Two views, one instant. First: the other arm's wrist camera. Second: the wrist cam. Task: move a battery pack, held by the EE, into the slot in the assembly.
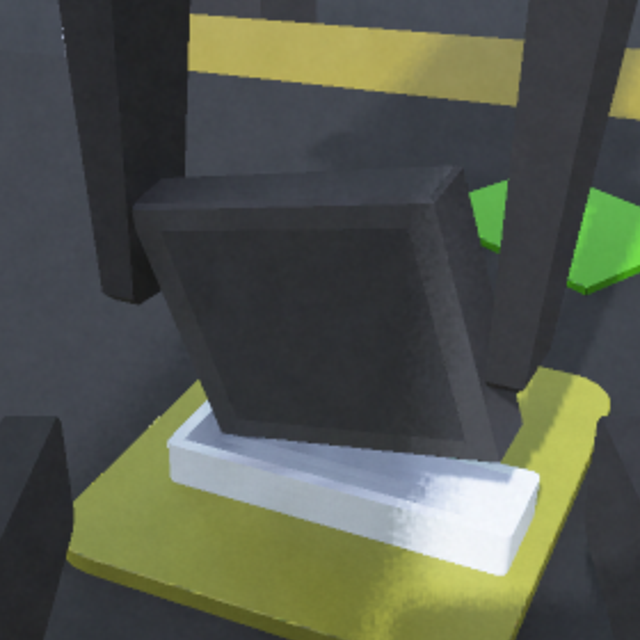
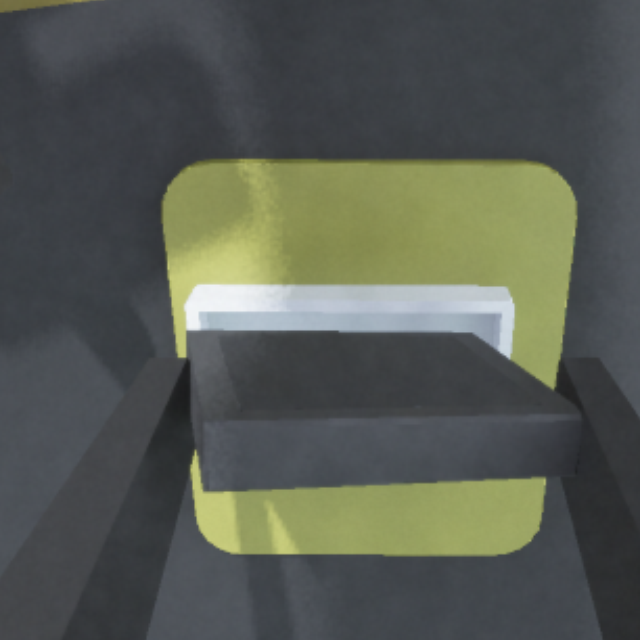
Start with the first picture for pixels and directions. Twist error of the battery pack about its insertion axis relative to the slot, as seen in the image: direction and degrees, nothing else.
clockwise 5.5°
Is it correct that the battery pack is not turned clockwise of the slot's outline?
No
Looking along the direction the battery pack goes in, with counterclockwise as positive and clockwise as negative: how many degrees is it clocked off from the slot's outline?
-5.5°
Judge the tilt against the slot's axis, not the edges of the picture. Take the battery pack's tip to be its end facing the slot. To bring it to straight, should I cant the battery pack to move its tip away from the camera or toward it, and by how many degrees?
Tip toward the camera, 2.1°
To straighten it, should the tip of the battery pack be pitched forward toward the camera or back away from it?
The tip should be pitched forward toward the camera.
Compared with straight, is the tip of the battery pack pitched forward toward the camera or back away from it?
The tip is pitched back away from the camera.
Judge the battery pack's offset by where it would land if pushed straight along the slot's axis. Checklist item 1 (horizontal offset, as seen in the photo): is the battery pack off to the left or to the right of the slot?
Right
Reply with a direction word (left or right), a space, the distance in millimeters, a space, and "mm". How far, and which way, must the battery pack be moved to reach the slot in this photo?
left 3 mm
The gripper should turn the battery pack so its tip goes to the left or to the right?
So the tip goes to the left.
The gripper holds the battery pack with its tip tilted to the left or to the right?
The tip is tilted to the right.
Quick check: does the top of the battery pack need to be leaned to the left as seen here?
No.
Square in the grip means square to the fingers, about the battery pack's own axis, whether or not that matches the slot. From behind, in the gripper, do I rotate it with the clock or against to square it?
against
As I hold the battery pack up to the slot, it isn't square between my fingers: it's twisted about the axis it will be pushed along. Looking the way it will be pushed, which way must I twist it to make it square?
Counterclockwise
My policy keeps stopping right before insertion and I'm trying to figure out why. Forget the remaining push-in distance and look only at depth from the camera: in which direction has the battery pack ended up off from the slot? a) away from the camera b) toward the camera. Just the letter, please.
b
